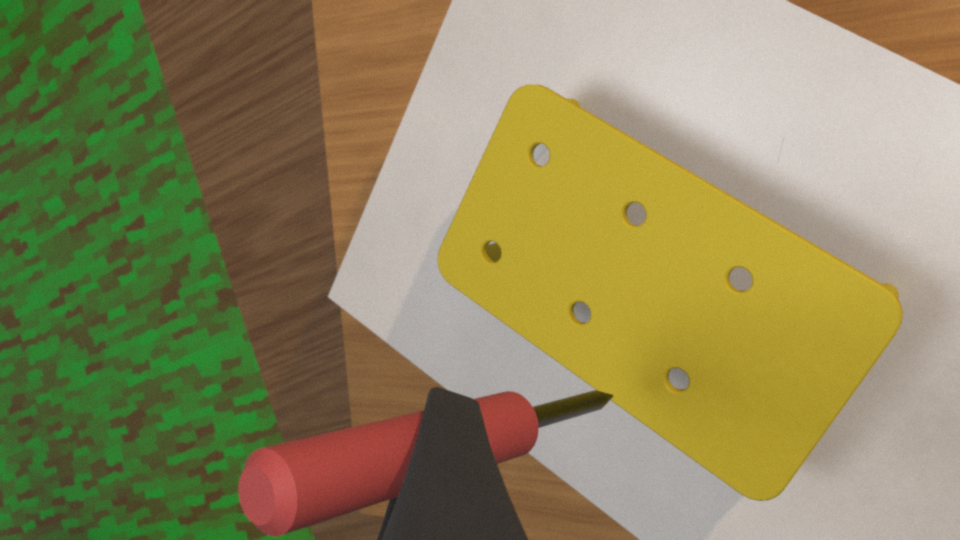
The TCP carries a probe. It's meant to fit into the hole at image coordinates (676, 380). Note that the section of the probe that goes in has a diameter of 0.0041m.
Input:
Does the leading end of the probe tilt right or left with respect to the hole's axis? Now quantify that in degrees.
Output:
9° right
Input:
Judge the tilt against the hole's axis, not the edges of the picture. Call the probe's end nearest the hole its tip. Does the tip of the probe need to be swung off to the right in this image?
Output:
No.
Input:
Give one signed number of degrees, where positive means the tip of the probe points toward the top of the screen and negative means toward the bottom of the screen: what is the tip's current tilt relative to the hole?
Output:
-5
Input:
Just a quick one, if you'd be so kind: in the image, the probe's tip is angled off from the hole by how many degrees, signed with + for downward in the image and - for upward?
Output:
+5°
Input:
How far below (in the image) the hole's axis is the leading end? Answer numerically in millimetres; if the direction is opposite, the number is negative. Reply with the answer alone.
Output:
2.3
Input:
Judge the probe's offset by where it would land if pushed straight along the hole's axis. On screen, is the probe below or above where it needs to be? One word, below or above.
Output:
below
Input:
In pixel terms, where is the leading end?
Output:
(612, 395)
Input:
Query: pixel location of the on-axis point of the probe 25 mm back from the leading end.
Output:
(542, 415)
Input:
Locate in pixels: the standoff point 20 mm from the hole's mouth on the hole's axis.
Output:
(643, 405)
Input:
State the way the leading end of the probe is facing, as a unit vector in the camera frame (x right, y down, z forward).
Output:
[0.63, -0.04, 0.77]
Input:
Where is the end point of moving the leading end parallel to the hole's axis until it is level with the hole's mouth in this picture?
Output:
(629, 384)
